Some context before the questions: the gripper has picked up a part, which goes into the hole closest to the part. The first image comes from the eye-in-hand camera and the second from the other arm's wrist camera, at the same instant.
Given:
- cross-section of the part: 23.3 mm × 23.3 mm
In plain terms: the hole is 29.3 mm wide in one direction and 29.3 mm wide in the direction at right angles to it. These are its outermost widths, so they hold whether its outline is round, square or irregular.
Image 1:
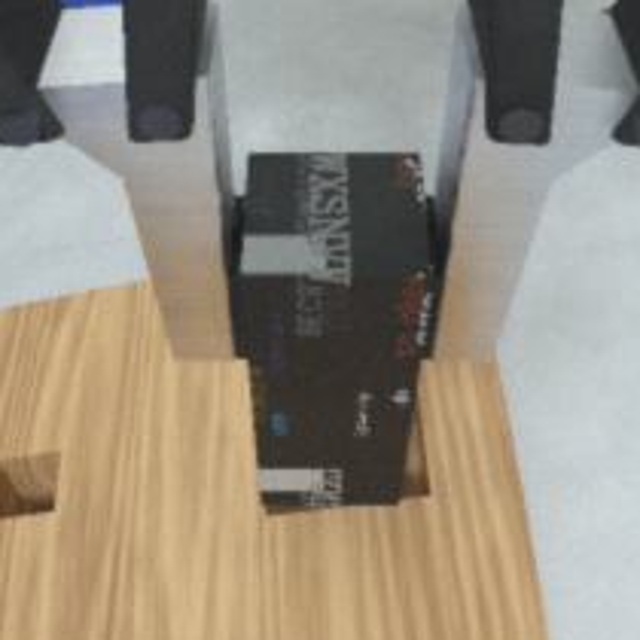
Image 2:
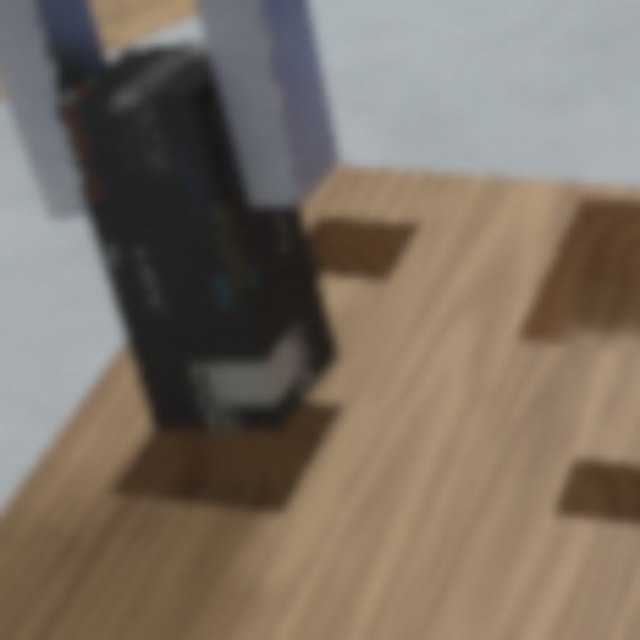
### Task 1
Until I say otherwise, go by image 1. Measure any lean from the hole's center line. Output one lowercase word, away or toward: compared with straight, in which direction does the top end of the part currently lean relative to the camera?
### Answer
toward
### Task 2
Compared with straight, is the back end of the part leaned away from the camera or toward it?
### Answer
Toward the camera
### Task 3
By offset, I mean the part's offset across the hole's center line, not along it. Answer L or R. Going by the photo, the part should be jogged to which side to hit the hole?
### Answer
R
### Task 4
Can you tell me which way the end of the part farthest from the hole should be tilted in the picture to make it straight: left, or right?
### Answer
Left
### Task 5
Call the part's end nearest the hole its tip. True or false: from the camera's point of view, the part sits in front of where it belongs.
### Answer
True
